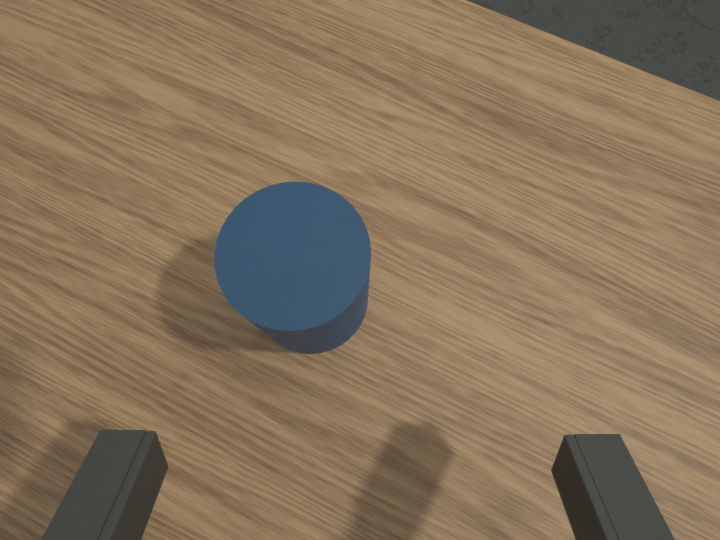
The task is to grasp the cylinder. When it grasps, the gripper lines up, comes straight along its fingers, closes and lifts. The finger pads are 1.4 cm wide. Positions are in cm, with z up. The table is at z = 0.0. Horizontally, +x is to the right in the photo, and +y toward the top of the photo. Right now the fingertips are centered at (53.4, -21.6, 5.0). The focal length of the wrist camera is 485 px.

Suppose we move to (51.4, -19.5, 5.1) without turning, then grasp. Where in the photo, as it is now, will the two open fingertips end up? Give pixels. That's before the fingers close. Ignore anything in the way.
(93, 357) and (468, 360)

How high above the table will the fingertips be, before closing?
5.1 cm

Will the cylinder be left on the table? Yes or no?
Yes

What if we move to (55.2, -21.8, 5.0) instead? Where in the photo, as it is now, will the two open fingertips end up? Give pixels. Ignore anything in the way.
(236, 453) and (630, 457)

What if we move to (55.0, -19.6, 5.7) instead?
(230, 359) and (624, 362)
